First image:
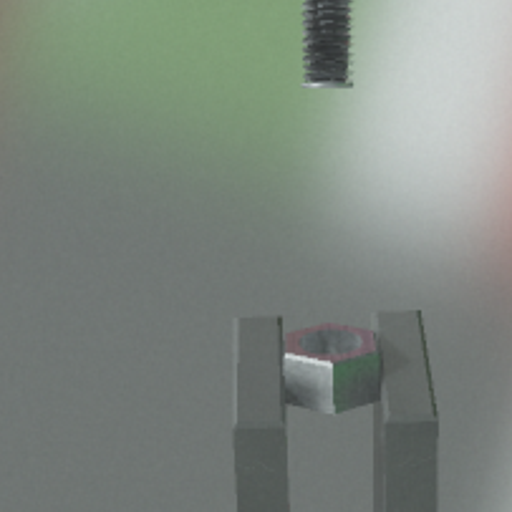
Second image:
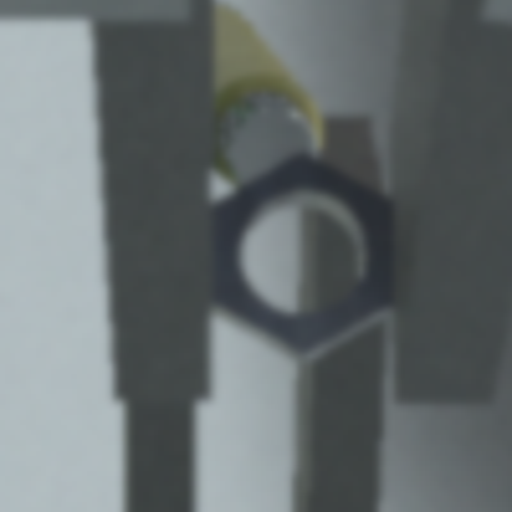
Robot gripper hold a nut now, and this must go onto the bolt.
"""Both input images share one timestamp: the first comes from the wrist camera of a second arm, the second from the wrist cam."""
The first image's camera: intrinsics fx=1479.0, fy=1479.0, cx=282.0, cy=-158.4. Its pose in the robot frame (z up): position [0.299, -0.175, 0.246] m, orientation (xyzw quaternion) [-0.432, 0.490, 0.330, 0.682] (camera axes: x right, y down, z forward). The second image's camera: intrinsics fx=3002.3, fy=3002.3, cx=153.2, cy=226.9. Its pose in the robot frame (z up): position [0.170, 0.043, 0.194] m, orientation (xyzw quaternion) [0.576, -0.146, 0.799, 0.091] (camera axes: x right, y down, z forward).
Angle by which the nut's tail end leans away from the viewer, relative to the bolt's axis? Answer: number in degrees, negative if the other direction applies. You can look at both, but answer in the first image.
15

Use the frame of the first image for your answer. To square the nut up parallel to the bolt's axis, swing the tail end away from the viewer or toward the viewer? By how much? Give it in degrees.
15° toward

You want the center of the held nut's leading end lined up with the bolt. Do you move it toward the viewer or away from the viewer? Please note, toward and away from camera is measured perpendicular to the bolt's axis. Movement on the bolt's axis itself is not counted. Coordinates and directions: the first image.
away
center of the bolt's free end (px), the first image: [327, 87]
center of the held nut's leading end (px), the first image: [330, 341]
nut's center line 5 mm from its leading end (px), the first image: [331, 389]
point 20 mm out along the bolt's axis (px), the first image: [328, 279]
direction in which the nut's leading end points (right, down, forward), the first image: [-0.03, -1.00, -0.06]
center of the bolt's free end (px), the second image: [273, 152]
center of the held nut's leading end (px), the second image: [300, 264]
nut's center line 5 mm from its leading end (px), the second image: [303, 252]
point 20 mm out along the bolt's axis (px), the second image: [294, 189]
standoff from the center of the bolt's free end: 25.9 mm
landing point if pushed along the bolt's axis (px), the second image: [272, 207]
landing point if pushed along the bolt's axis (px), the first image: [328, 86]
